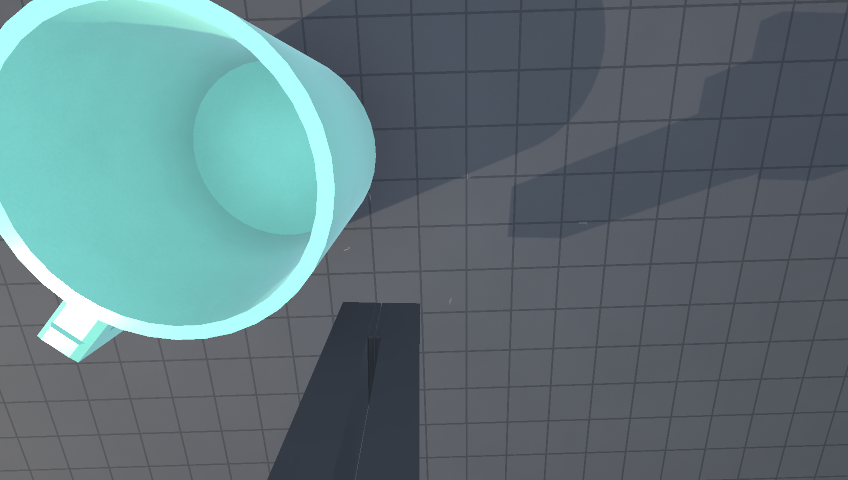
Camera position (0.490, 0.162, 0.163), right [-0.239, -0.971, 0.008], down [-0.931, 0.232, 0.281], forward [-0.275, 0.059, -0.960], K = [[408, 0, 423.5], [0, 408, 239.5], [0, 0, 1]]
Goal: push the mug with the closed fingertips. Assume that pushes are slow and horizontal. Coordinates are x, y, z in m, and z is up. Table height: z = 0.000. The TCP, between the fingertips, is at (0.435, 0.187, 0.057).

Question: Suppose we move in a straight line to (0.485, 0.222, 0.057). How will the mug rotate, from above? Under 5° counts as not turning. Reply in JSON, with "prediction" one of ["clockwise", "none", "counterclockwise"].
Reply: {"prediction": "none"}
